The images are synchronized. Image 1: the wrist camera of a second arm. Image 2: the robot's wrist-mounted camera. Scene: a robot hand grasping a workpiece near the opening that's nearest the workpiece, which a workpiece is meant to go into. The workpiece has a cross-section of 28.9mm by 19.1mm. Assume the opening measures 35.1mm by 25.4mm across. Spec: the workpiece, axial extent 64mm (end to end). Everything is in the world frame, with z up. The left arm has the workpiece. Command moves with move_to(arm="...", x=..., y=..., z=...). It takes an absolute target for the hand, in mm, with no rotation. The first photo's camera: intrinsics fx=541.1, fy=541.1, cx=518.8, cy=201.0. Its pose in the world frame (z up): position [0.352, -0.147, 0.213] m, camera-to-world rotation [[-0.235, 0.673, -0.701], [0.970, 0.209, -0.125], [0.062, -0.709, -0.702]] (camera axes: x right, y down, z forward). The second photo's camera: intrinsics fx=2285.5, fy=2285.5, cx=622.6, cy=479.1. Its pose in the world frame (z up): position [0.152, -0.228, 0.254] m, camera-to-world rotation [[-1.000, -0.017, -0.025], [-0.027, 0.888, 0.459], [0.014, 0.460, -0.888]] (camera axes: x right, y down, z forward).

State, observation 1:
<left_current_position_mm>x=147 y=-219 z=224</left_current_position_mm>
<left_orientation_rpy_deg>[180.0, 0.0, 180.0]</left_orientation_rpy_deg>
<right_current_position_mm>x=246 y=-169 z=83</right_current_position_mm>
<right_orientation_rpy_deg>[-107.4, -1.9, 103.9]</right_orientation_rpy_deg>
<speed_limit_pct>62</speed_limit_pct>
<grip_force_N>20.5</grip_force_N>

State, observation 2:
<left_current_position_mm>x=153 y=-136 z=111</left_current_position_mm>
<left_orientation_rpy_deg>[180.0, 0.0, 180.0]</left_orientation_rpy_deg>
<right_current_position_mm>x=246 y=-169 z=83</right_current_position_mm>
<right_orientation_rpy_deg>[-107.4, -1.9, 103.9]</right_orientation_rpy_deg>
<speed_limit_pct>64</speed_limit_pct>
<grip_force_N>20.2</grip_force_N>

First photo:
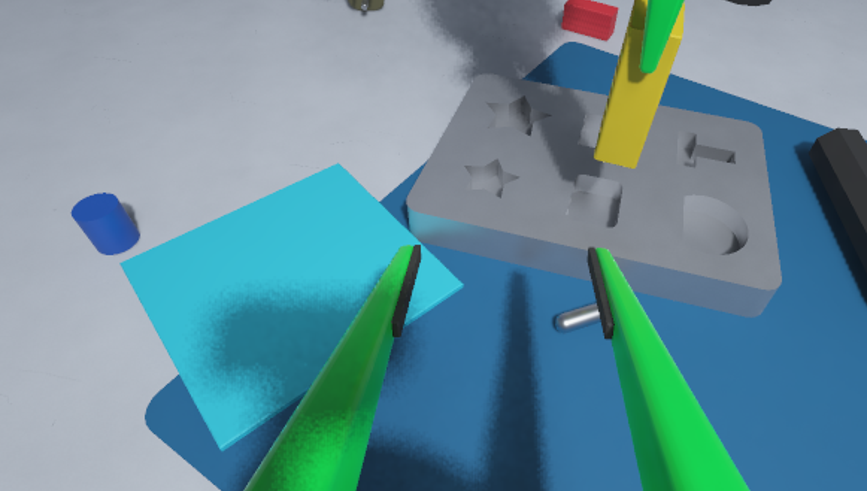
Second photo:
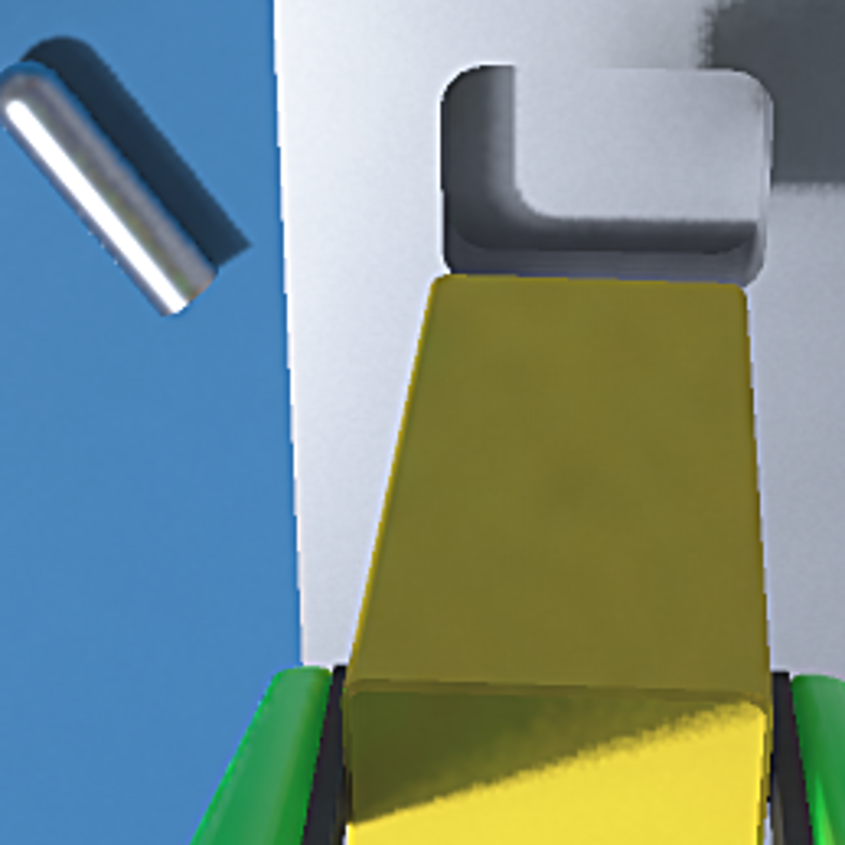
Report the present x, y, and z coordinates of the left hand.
x=153 y=-136 z=111

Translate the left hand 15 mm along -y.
move_to(arm="left", x=153, y=-151, z=111)
